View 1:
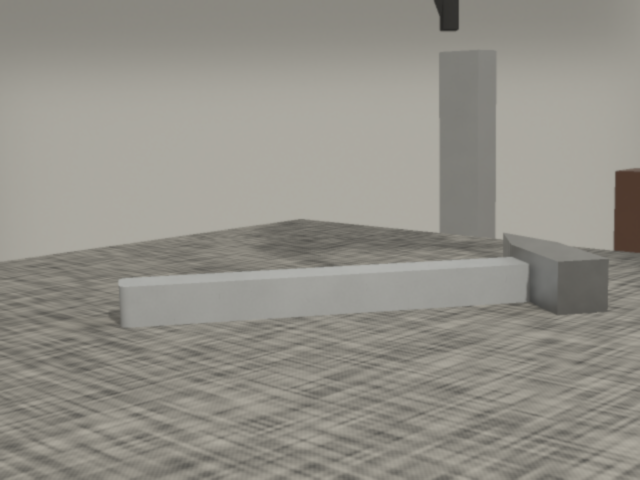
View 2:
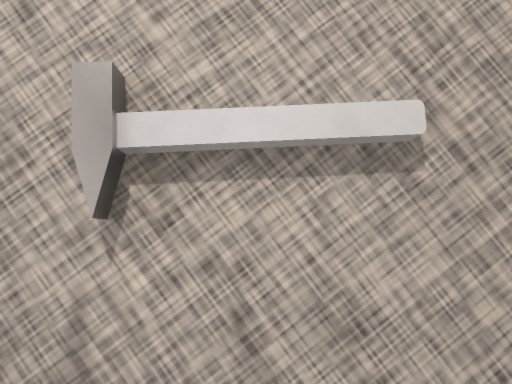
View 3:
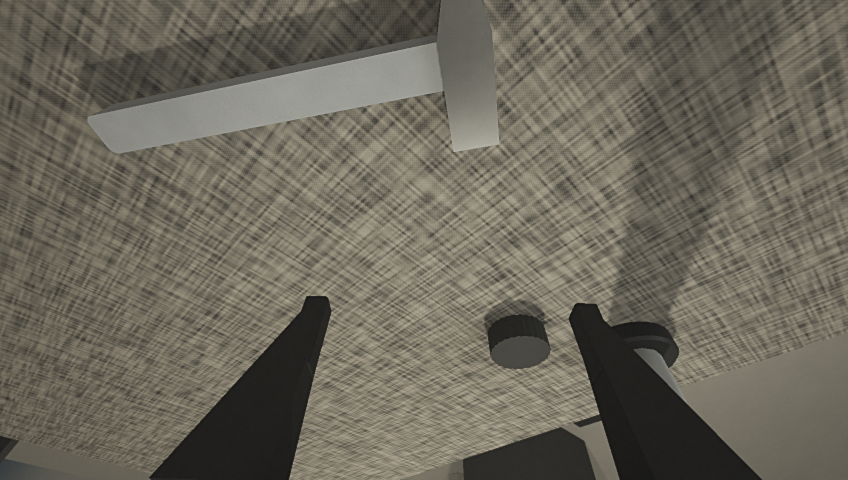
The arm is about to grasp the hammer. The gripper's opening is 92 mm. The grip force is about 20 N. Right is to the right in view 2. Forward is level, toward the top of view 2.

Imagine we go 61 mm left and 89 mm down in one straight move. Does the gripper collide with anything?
No
